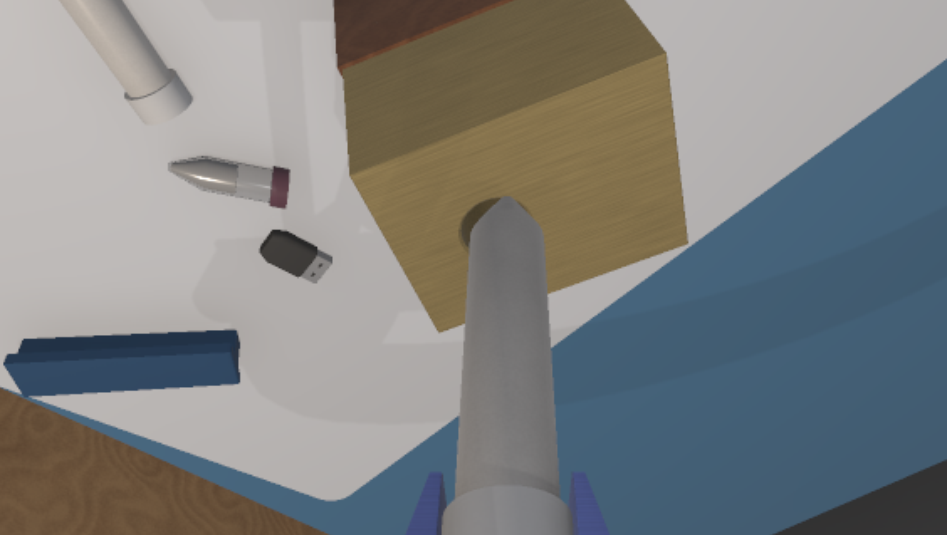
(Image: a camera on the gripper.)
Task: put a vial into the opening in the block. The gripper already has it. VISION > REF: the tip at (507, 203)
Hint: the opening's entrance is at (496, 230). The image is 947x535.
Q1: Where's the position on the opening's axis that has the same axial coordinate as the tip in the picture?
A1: (505, 261)
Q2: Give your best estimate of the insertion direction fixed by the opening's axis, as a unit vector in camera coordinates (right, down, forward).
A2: [-0.19, -0.74, 0.64]
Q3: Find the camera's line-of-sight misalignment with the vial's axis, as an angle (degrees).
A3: 33
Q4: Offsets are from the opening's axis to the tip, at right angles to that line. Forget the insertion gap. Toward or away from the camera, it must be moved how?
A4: Away from the camera
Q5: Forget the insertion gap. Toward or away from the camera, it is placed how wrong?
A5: Too much toward the camera
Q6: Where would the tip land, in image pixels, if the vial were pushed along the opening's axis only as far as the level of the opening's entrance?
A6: (497, 173)
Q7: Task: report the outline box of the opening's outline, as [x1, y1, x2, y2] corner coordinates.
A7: [461, 200, 530, 258]
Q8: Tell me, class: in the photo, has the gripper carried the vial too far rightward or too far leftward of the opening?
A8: It has carried it too far rightward.
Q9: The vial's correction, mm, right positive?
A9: -5.5 mm
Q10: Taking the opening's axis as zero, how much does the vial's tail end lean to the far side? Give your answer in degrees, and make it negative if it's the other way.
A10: -4
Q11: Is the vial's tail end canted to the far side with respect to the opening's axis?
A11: No
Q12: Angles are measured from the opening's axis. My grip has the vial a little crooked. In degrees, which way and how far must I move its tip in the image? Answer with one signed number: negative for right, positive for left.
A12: 10°
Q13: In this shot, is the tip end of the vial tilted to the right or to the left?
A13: It's tilted to the right.
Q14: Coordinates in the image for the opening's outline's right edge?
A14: (530, 219)
